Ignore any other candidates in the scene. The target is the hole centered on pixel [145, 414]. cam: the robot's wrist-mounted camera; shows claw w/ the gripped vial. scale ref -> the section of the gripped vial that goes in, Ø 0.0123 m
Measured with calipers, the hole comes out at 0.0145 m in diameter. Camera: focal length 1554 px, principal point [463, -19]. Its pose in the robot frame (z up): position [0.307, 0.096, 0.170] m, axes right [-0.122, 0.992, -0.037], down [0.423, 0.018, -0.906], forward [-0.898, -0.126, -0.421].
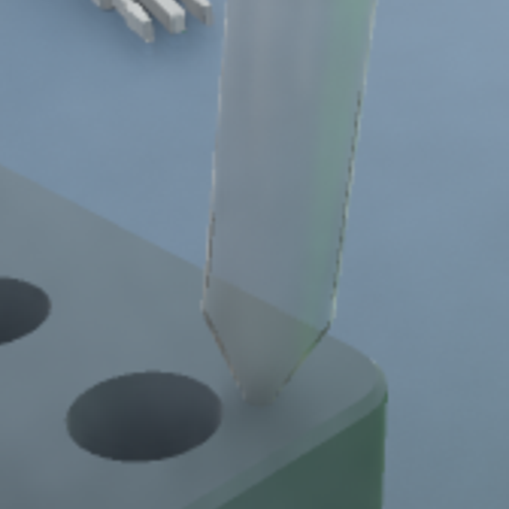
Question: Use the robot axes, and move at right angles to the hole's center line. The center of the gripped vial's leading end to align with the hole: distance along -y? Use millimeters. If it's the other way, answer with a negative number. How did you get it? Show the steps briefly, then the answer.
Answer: Move right ≈ -10.7 mm, along [-0.27, 0.96, -0.11]
Move to the far side ≈ -1.8 mm, along [-0.96, -0.28, -0.09]
y: -10.7 × 0.96 + -1.8 × -0.28 = -9.8 mm
Final answer: 9.8

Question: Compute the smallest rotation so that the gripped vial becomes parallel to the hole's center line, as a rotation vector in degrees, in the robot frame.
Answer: [6, -9, 1]

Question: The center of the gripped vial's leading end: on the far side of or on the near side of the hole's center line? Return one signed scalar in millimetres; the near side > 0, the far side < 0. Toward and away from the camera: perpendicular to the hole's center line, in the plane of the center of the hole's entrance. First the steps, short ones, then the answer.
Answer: Tip at [259, 395], hole at [145, 414]
Gap along the axis ≈ 0.4 mm
Pushed straight in, it lands at [259, 398]
Its miss has a component of 10.8 px to the far side
Scale that way ≈ 6.1 px/mm
Offset = 10.8 / 6.1 = 1.8 mm
Final answer: -1.8

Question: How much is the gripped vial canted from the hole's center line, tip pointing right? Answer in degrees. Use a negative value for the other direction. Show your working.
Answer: Tip at [259, 395]
30 mm back along its center line: [286, 139]
If it were straight, that would be at [263, 107]
The difference has a component of 21.0 px right
At about 11.42 px/mm, that's 21.0 / 11.42 = 1.8 mm
Its rear end leans asin(1.8 / 30) = 3° that way, so its tip points left
Final answer: -3

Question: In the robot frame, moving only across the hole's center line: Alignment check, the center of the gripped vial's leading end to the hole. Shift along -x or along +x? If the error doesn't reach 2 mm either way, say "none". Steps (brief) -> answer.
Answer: Move right ≈ -10.7 mm, along [-0.27, 0.96, -0.11]
Move to the far side ≈ -1.8 mm, along [-0.96, -0.28, -0.09]
x: -10.7 × -0.27 + -1.8 × -0.96 = 4.6 mm
Final answer: +x

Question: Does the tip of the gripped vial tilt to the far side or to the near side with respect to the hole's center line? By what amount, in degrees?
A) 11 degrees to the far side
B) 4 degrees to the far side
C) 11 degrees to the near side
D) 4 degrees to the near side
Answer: A

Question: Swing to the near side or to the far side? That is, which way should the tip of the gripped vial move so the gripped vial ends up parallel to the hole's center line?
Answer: Near side

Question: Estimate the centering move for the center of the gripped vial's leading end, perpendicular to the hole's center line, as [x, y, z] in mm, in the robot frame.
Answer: [4.6, -9.7, 1.3]
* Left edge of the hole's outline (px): [66, 418]
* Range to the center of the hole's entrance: 15.4 cm
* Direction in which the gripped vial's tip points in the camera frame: [-0.14, 0.87, 0.48]
